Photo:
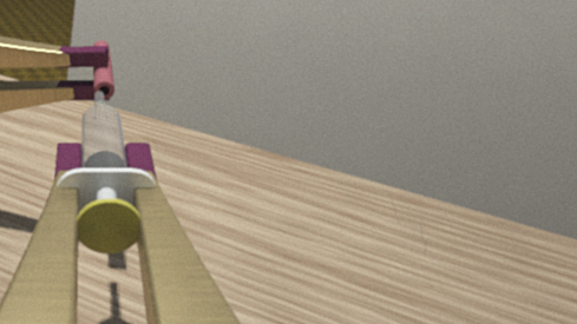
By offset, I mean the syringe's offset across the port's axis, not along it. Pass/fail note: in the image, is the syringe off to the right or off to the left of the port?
Off to the left
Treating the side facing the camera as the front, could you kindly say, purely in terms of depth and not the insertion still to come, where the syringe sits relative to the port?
In front of it
